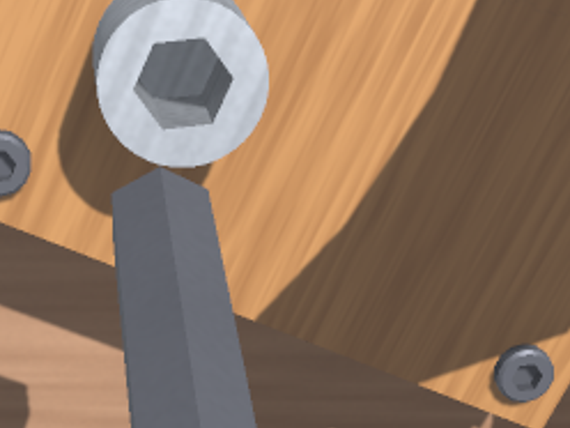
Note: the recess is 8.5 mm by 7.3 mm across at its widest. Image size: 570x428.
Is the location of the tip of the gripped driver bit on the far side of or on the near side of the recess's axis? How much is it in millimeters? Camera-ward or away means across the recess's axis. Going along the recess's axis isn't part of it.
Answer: Far side, 4.0 mm
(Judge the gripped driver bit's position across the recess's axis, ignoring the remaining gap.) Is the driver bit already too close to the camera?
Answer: No
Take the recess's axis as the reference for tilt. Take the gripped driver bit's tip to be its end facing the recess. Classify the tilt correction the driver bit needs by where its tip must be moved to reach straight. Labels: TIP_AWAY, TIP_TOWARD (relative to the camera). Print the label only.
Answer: TIP_AWAY
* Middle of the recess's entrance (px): (183, 84)
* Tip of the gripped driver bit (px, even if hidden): (159, 211)
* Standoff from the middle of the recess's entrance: 17.6 mm
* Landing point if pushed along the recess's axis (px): (144, 143)
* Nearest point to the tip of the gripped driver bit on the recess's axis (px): (205, 144)
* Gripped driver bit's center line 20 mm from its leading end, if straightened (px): (184, 318)
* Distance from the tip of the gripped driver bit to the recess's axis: 6.0 mm
